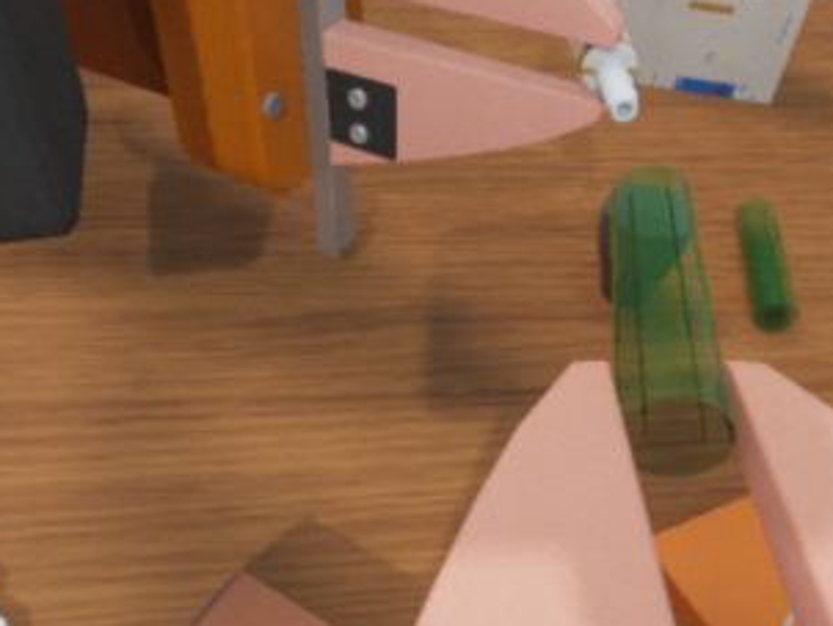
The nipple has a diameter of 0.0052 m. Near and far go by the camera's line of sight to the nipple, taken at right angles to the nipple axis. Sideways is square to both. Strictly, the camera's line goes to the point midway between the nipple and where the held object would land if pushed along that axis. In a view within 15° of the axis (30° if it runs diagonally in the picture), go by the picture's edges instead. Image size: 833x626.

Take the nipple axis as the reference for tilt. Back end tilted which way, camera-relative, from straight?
Toward the camera.

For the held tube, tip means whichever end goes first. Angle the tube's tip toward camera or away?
toward

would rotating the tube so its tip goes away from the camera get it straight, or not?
no

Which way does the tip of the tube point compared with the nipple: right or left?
Right

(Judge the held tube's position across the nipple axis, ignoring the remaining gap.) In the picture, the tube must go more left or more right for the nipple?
More right

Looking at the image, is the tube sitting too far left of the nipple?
Yes
